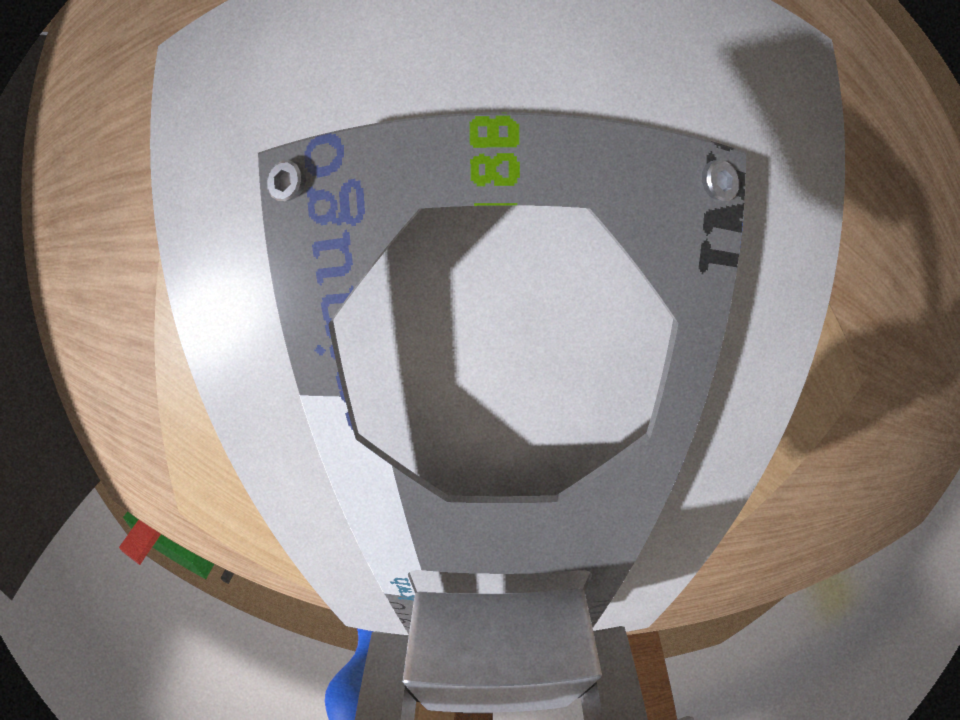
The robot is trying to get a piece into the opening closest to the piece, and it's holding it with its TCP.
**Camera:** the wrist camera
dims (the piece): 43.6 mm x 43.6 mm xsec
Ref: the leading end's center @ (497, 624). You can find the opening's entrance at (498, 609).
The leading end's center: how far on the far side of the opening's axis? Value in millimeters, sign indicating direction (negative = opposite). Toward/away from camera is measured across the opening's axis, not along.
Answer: 3.6

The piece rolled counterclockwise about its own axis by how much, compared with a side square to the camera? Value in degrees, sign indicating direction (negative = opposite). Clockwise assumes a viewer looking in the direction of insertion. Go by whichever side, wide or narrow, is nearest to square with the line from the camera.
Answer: -2

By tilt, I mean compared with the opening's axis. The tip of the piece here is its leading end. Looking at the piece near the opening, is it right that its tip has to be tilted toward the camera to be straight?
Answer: Yes

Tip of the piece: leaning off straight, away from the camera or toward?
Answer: Away

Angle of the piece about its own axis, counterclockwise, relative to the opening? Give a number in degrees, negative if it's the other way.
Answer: -1

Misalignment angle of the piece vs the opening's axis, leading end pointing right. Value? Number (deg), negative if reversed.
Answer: -2

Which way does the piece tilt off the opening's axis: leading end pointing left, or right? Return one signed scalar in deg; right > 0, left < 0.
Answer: -2

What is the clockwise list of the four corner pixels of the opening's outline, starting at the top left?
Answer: (405, 568), (595, 569), (565, 630), (430, 629)

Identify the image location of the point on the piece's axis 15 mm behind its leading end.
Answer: (499, 669)

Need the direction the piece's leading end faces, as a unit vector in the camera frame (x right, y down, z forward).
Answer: [0.00, -0.40, 0.92]

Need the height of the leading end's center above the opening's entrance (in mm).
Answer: 4.0

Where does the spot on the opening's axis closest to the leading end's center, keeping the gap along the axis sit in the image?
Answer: (498, 620)

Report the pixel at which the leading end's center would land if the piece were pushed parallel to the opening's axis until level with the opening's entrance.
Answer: (498, 613)

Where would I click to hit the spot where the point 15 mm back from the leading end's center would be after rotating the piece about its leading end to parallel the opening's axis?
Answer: (497, 670)

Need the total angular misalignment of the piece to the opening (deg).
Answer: 4
